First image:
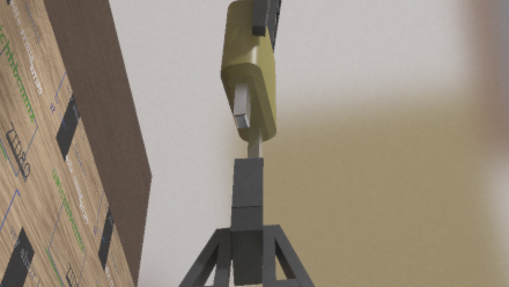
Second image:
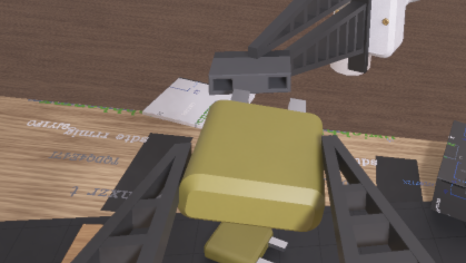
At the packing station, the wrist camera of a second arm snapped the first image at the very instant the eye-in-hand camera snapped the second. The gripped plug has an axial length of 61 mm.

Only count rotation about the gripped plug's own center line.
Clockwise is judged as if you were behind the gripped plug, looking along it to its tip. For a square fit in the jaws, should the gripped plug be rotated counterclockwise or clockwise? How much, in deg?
counterclockwise, 10.8°
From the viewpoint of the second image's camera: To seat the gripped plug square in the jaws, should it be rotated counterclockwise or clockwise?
counterclockwise
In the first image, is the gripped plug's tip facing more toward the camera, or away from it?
toward
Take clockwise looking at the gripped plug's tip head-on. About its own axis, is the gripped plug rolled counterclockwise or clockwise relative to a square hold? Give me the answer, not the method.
counterclockwise
